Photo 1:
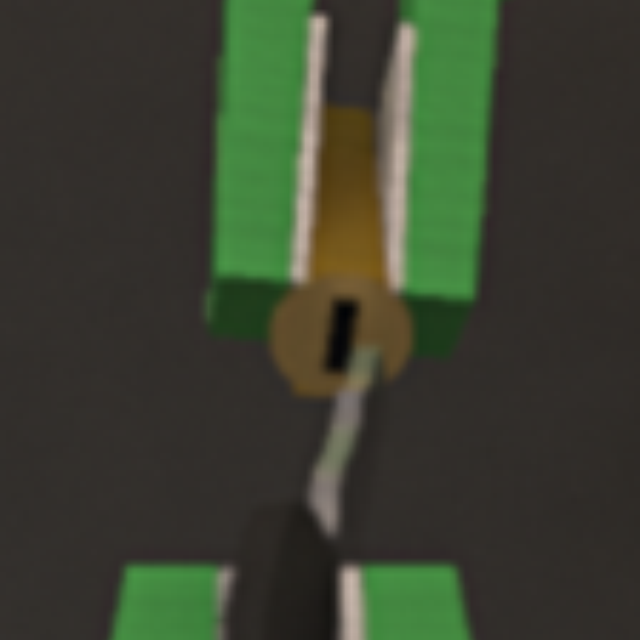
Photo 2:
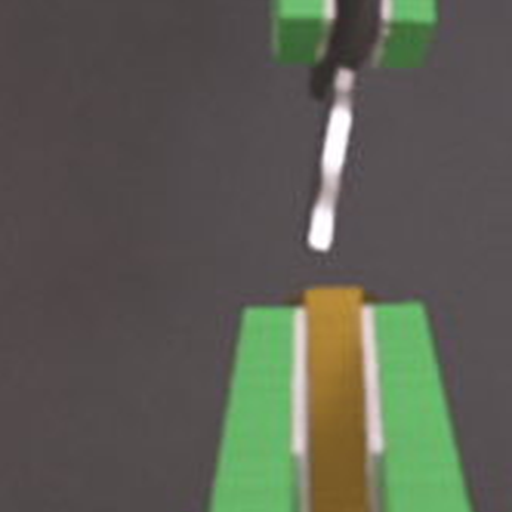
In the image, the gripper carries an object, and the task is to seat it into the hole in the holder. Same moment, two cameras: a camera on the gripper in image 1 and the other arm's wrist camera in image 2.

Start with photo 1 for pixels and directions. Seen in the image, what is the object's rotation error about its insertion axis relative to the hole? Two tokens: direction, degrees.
anticlockwise 21.5
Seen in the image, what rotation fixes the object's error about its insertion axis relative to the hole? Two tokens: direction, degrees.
clockwise 21.5
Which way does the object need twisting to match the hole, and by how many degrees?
Clockwise, 21.5°
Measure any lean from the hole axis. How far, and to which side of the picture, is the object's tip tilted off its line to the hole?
9.4° to the right
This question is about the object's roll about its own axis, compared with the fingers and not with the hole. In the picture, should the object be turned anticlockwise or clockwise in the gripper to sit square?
clockwise
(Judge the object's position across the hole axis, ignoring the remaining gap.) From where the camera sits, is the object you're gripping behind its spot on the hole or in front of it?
In front
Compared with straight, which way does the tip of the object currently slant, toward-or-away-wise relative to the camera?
Toward the camera
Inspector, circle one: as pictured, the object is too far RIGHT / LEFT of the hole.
Right
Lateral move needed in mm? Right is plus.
-2.7 mm
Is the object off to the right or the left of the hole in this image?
The right
